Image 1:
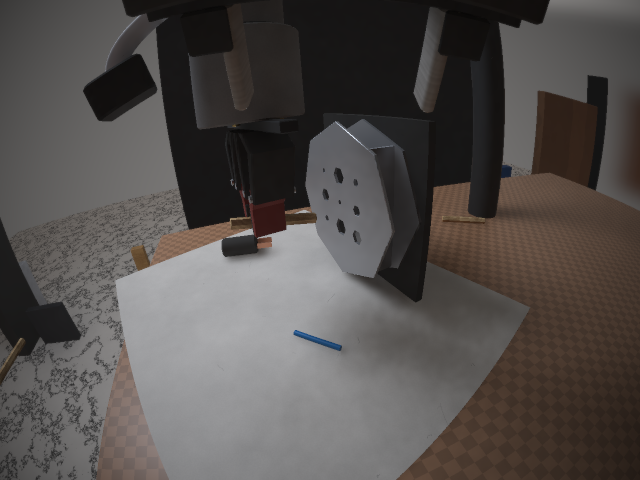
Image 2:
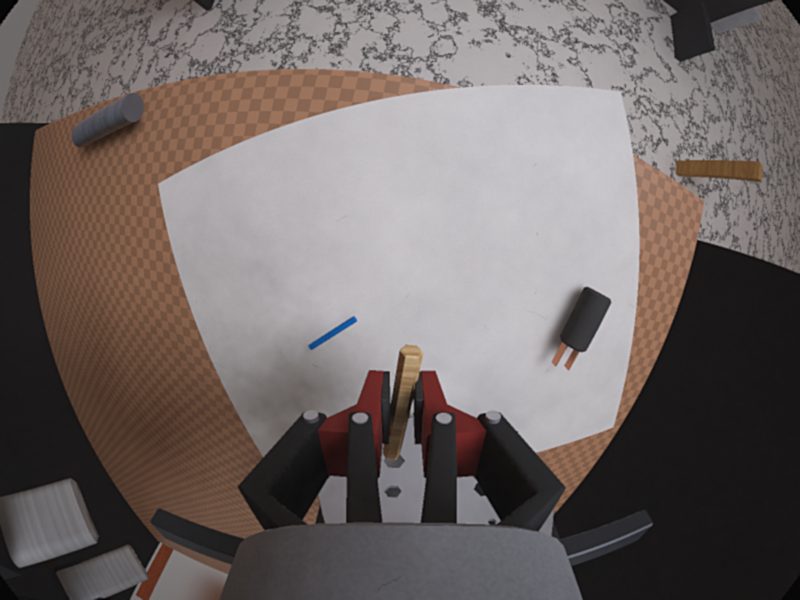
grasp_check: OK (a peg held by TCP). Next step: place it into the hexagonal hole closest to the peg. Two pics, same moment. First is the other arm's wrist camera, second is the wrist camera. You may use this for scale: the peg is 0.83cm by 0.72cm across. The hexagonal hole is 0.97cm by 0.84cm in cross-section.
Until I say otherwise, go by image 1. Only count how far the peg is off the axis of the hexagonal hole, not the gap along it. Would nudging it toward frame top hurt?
Yes
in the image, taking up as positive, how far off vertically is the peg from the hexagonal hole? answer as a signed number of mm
+3.3 mm
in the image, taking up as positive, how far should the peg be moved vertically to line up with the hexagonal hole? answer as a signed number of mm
-3.3 mm
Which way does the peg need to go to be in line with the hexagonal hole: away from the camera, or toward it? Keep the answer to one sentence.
It needs to go away from the camera.
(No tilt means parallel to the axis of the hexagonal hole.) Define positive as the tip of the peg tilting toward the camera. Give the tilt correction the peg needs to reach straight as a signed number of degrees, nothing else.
-3.7
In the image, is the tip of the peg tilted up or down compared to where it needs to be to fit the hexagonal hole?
down
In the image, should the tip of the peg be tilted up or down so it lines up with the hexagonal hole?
up
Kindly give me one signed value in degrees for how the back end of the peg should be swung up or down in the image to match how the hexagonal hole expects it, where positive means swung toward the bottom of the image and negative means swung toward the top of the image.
+10.3°
